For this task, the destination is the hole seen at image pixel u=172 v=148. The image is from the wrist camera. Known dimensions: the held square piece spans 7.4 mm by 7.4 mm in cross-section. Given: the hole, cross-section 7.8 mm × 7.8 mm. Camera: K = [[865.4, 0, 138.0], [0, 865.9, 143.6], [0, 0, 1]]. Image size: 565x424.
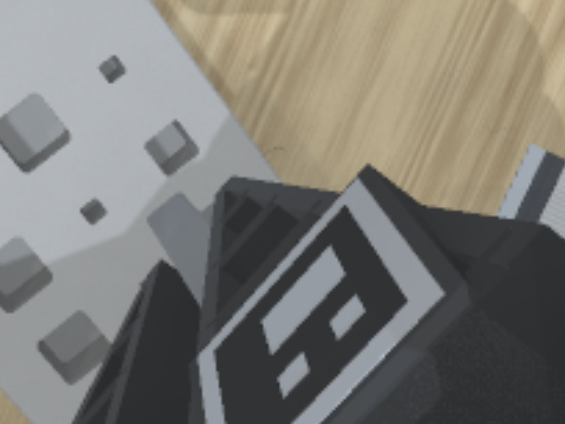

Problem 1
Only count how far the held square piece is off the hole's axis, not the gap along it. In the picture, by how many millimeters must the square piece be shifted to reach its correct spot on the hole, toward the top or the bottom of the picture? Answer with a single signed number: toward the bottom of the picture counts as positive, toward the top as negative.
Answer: -9.2 mm

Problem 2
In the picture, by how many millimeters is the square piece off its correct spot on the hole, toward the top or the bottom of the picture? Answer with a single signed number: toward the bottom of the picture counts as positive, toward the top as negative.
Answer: +9.2 mm

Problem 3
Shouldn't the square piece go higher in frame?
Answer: Yes

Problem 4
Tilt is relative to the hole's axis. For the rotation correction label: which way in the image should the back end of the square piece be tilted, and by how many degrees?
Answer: Right, 3°

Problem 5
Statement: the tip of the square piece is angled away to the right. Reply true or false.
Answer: true

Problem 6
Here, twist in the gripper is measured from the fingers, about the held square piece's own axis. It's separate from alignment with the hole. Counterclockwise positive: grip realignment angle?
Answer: +14°

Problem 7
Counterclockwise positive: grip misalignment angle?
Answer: -14°

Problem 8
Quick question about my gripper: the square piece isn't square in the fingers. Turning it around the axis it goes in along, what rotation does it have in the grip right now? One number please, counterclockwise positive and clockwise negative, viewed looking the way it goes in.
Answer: -14°

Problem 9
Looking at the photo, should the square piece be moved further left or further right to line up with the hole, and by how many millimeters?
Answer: Further right, 3.4 mm

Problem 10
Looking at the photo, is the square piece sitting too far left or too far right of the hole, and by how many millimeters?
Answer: Too far left, 3.4 mm
